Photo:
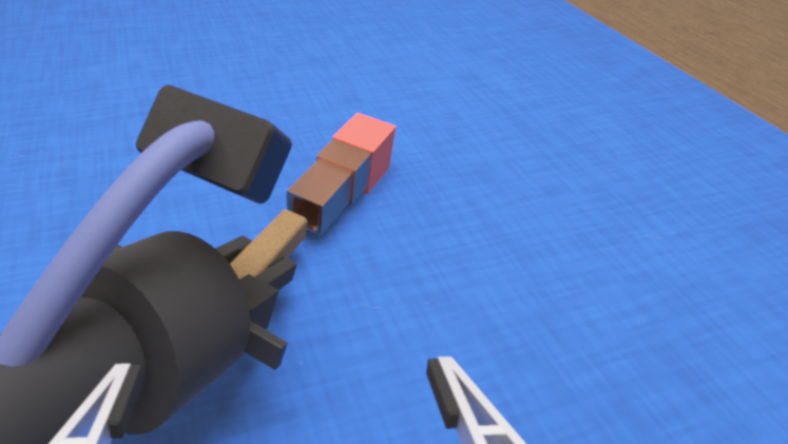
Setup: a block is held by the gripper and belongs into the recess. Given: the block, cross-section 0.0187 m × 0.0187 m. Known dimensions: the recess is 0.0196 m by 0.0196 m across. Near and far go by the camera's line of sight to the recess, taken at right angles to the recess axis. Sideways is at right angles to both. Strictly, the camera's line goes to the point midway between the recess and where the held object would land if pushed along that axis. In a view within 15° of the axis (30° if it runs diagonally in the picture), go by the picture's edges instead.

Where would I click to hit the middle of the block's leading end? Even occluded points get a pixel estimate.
(293, 224)
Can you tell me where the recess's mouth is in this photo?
(303, 213)
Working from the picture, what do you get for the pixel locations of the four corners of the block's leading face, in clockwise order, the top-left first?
(282, 207), (308, 218), (304, 240), (280, 229)
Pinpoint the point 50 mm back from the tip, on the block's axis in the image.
(251, 270)
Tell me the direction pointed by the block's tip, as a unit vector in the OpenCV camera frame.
[0.46, -0.50, 0.73]
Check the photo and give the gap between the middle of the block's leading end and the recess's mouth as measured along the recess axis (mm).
12 mm
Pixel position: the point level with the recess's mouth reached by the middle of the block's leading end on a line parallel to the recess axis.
(303, 213)
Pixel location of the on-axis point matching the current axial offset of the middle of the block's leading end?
(294, 224)
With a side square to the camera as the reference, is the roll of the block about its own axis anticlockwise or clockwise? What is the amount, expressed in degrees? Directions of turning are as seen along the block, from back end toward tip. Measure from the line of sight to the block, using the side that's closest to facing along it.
anticlockwise, 26°
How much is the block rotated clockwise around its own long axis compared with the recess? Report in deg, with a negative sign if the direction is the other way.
+2
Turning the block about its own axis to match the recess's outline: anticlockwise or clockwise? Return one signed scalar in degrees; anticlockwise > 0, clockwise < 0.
+2
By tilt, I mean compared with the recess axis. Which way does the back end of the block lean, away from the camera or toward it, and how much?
Toward the camera, 7 degrees.
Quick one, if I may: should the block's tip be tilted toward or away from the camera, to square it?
Toward
